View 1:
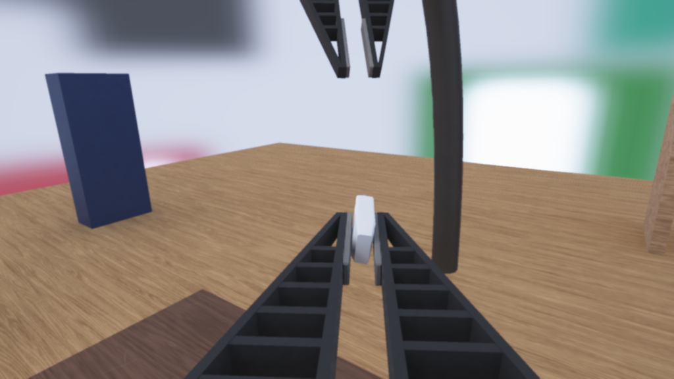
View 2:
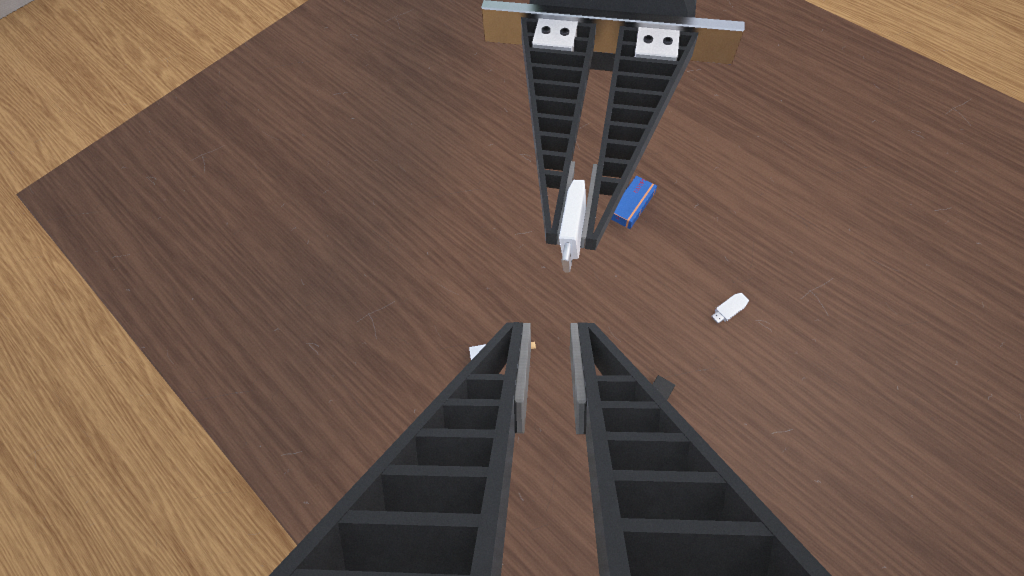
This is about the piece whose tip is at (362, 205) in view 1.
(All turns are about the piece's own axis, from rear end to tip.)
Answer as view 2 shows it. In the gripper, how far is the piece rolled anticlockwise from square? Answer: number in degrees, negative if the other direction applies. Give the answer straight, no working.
8

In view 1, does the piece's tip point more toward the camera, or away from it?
away
